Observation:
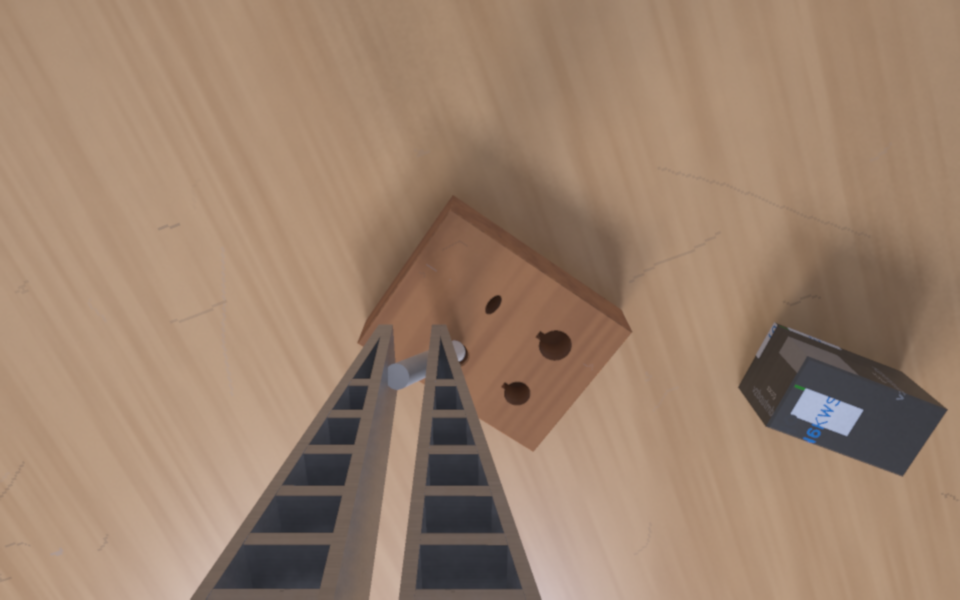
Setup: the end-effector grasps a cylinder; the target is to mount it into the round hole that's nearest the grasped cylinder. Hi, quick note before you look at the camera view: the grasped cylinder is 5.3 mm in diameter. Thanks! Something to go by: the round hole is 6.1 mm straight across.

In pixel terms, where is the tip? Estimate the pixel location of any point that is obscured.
(454, 351)
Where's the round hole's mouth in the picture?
(455, 354)
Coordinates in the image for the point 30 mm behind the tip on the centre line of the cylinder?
(408, 371)
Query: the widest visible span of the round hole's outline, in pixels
25 px
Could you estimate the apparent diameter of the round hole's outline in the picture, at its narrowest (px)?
22 px
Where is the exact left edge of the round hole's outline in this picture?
(443, 353)
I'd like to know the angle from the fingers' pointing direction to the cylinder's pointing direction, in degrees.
30.7°
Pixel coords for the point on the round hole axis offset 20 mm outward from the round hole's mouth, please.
(453, 391)
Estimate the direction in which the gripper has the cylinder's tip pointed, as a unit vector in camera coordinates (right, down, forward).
[0.29, -0.08, 0.95]
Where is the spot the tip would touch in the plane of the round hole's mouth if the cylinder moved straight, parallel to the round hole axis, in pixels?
(454, 349)
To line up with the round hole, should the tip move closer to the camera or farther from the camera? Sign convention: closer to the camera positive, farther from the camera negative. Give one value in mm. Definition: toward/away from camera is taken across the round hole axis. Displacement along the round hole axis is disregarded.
-1.4
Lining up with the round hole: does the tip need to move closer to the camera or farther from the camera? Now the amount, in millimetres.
Farther, 1.4 mm
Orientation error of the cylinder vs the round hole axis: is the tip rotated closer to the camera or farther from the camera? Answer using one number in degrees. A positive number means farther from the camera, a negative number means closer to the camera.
13.9
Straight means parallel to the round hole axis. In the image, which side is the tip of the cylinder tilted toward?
Right
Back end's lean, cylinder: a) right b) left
b
